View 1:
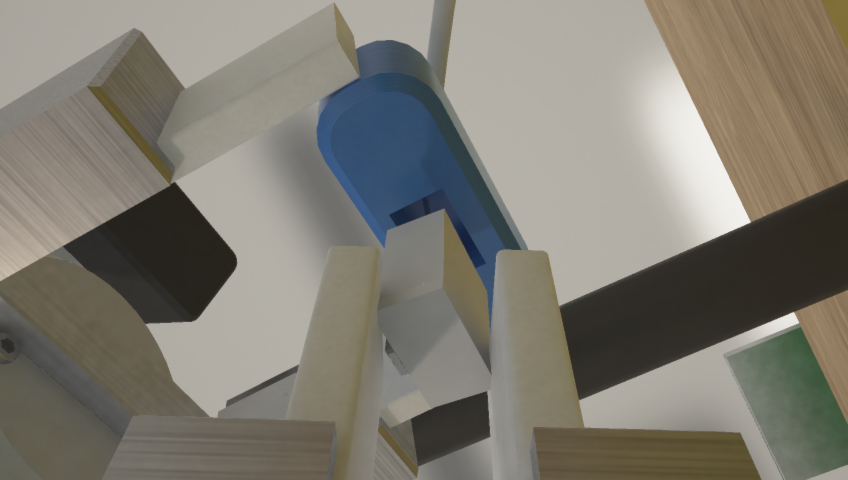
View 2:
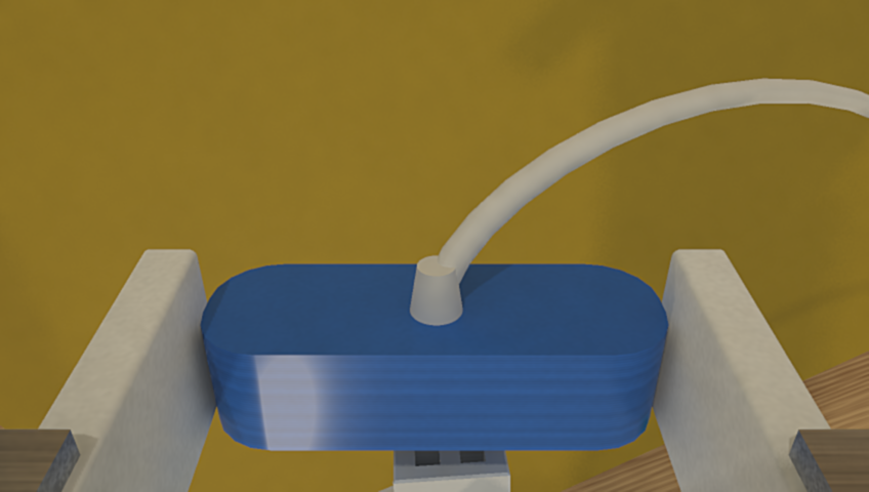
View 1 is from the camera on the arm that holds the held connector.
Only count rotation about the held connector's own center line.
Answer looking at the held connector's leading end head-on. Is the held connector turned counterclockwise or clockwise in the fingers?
Clockwise
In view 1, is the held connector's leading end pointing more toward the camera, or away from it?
Away
